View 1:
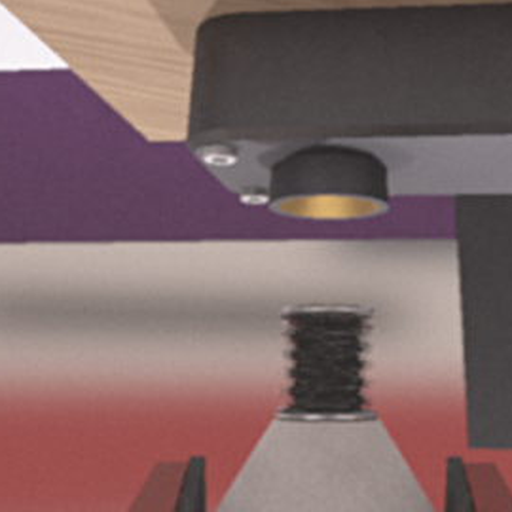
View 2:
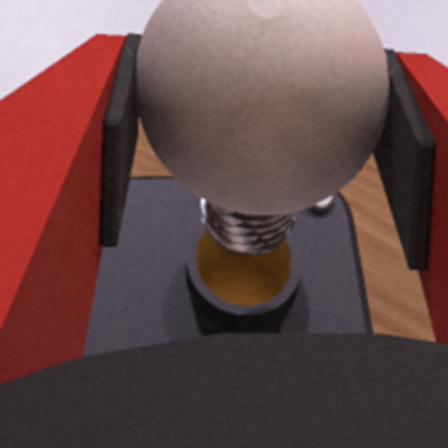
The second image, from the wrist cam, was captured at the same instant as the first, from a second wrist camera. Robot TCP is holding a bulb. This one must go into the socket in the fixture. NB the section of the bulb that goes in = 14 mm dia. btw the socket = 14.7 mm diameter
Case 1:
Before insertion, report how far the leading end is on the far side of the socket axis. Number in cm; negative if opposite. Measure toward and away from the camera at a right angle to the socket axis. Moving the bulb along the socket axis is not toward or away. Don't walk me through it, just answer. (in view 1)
-0.02
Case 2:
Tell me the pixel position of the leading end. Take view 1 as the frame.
(327, 308)
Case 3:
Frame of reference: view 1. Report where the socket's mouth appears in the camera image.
(328, 207)
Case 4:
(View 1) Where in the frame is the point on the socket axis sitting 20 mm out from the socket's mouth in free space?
(327, 353)
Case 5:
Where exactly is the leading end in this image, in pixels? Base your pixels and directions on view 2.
(248, 212)
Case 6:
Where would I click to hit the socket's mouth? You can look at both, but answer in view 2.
(243, 258)
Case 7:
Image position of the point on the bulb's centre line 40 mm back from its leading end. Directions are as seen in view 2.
(263, 45)
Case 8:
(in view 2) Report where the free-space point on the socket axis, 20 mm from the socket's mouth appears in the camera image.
(249, 190)
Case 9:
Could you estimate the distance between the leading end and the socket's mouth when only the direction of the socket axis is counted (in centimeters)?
1.42 cm
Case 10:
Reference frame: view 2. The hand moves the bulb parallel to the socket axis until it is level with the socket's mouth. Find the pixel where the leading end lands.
(243, 259)
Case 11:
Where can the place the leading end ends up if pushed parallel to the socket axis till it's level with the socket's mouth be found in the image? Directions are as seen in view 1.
(328, 207)
